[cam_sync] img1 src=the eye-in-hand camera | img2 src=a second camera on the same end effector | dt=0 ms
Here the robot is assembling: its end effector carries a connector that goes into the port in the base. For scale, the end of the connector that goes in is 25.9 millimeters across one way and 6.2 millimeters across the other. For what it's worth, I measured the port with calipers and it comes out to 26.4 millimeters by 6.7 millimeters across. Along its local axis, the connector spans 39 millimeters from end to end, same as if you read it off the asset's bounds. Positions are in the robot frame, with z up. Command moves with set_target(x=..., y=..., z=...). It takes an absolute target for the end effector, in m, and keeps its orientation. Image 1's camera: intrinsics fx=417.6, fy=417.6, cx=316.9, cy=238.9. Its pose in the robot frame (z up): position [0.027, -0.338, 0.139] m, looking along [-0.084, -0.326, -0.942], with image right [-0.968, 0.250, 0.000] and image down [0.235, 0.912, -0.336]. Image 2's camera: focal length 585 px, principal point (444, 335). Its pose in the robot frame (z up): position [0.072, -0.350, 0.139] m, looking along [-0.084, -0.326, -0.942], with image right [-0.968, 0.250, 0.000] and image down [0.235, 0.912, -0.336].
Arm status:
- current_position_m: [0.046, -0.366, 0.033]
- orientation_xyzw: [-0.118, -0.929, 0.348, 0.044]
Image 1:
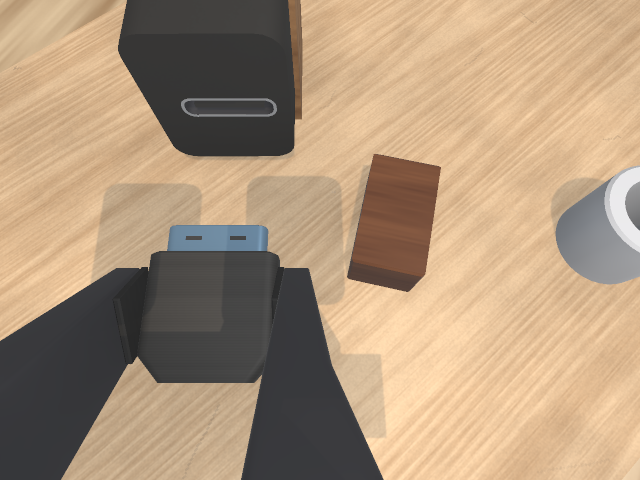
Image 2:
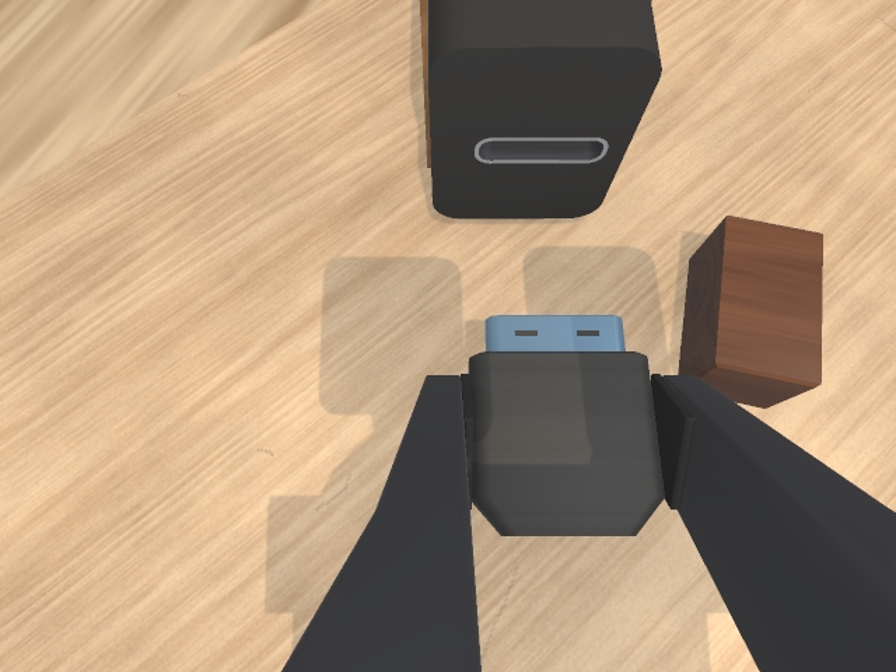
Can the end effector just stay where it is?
set_target(x=0.046, y=-0.366, z=0.033)
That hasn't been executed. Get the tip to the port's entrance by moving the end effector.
set_target(x=0.036, y=-0.404, z=0.033)
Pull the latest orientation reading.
[-0.118, -0.929, 0.348, 0.044]
